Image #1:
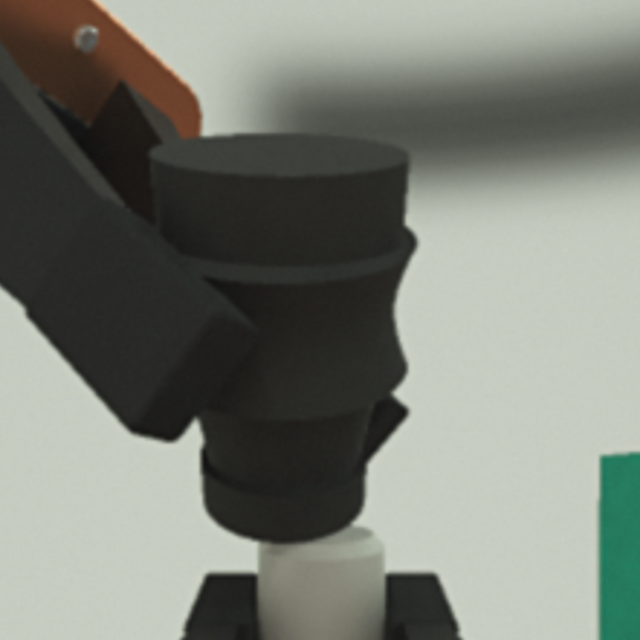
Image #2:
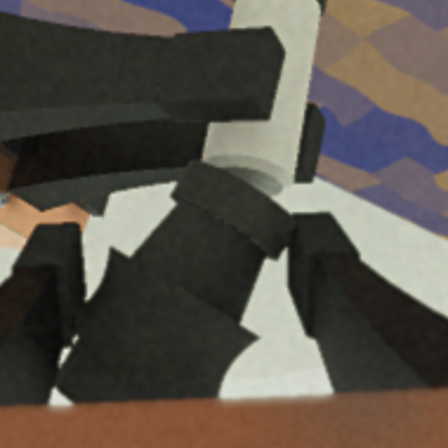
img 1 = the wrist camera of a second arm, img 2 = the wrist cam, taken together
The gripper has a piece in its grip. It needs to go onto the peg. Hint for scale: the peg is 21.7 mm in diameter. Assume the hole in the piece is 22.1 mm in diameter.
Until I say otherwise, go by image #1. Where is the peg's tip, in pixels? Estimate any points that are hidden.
(321, 533)
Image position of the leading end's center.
(284, 497)
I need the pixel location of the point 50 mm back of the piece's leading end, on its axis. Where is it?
(280, 187)
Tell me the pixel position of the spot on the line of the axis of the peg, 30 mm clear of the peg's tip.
(321, 349)
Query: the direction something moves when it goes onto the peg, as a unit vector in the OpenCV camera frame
[0.00, 0.97, 0.23]
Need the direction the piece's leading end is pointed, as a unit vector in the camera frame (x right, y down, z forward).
[-0.02, 0.81, 0.59]
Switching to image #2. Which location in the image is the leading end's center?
(244, 193)
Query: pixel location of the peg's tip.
(244, 183)
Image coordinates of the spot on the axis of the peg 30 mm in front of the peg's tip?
(221, 308)
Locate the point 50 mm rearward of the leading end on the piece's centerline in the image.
(123, 392)
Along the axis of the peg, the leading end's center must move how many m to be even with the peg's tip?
0.0055 m
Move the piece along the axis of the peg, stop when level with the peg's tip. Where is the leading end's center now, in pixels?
(248, 171)
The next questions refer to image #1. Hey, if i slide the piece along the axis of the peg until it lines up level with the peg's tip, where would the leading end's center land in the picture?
(284, 529)
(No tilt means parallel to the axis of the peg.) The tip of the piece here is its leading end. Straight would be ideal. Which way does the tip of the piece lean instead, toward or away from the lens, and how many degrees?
Away from the lens, 23°
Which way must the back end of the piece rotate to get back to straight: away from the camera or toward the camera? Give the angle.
Away from the camera, 23°
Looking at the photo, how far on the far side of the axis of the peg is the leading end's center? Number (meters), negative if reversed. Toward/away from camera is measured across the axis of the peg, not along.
0.0035
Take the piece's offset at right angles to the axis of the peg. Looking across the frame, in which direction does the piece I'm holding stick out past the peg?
To the left.
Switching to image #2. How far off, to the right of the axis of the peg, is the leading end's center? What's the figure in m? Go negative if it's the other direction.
0.0002
